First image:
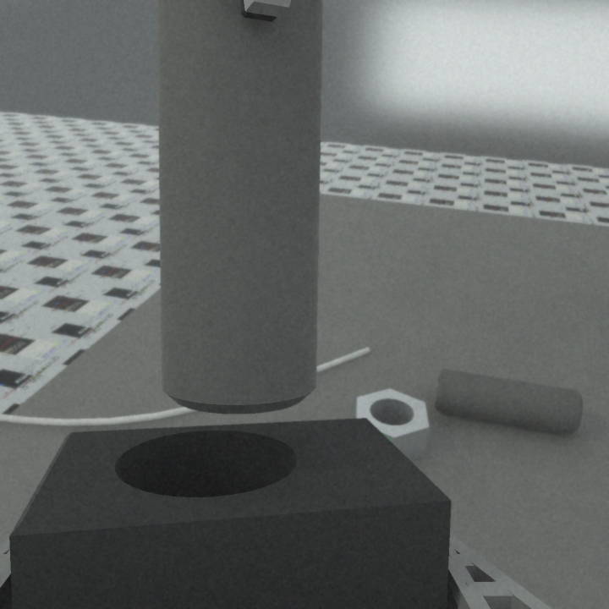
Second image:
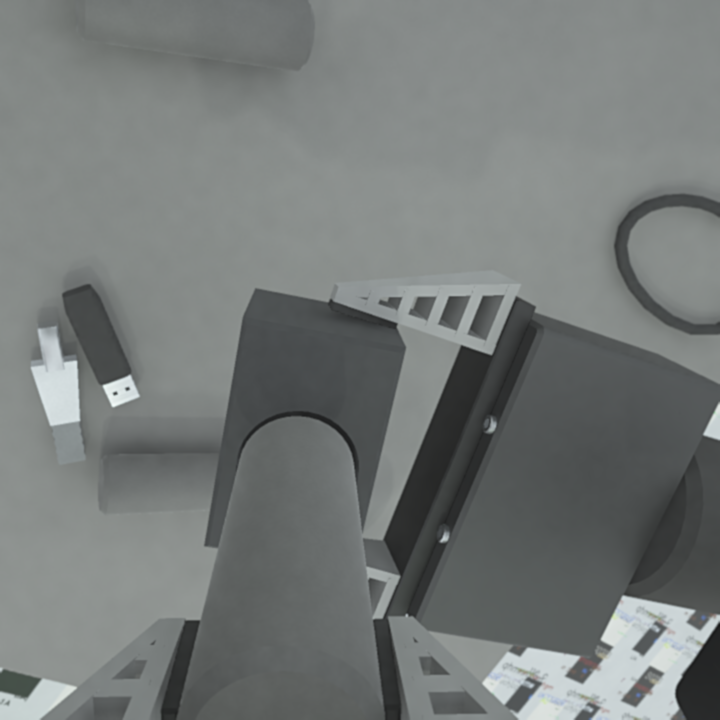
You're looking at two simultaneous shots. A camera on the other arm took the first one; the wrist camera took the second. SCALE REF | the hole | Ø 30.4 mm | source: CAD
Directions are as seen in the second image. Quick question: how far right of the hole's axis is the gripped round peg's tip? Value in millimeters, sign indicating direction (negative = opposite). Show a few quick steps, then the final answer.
Tip at x=296, y=466, hole at x=297, y=468
Gap along the axis ≈ 10.5 mm
Pushed straight in, it lands at x=297, y=447
Its miss has a component of 1.2 px left
Scale that way ≈ 4.08 px/mm
Offset = 1.2 / 4.08 = 0.3 mm
Final answer: -0.3
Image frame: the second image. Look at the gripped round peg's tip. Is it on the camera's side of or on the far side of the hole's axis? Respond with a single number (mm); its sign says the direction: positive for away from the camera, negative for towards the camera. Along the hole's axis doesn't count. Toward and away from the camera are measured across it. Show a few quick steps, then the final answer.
The second image: tip at x=296, y=466, hole at x=297, y=468
The first image: tip at x=239, y=395, hole at x=208, y=458
Let g be the gap along the axis, d the offset away from the second image's camera, and s the offset to the right in the second image
s ≈ -0.3 mm
In the second image it looks -0.5 mm out along the axis: 0.42 g + 0.91 d = -0.5
In the first image it looks 10.3 mm out along the axis: 0.94 g - 0.06 d - 0.35 s = 10.3
Solving: g = 10.5 mm, d = -5.4 mm
Final answer: -5.4
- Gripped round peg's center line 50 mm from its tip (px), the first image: x=240, y=93
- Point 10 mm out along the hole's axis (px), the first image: x=208, y=401
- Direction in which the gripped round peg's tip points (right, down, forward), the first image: [-0.02, 0.99, 0.11]
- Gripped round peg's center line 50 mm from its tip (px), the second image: x=289, y=596
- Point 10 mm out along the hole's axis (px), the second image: x=297, y=486
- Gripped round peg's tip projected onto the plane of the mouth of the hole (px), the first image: x=239, y=454
